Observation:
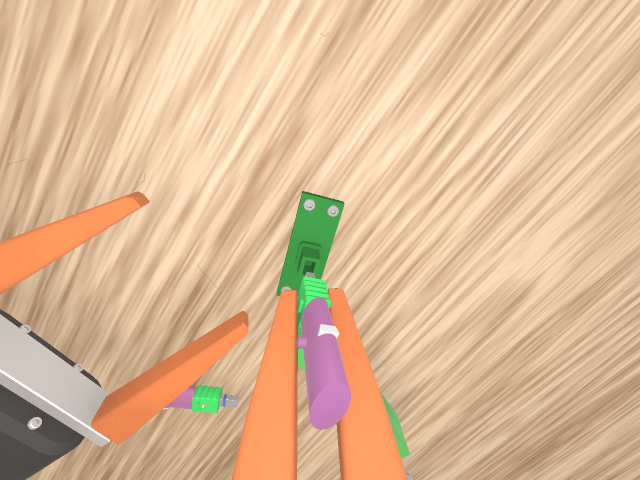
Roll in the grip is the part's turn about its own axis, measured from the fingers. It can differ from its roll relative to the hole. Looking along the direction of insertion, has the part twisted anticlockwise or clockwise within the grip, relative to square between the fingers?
clockwise
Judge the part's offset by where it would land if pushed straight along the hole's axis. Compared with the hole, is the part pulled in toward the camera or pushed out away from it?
Pushed out
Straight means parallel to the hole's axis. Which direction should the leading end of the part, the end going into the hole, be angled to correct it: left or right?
right
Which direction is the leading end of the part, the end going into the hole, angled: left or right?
left
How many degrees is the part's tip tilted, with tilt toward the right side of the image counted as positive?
-4°
